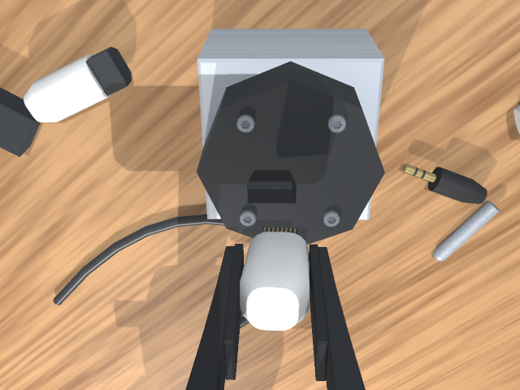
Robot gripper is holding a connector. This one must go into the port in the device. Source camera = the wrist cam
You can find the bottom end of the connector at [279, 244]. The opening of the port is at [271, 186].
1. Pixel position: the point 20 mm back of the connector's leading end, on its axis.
[276, 273]

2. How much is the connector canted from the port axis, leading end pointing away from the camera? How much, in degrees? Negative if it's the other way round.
12

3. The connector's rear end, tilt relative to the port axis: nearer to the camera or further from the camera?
nearer

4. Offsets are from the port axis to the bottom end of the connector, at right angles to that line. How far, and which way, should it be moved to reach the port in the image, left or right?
2.5 mm left

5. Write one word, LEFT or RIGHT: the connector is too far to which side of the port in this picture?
RIGHT

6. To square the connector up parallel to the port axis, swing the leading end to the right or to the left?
left

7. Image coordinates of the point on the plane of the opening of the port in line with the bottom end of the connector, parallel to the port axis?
[279, 220]

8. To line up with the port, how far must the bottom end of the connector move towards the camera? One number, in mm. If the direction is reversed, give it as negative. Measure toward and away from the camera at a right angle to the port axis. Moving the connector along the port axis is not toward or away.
11.7

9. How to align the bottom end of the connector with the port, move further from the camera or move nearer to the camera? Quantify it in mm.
nearer, 11.7 mm

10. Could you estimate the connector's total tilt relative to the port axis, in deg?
12 degrees
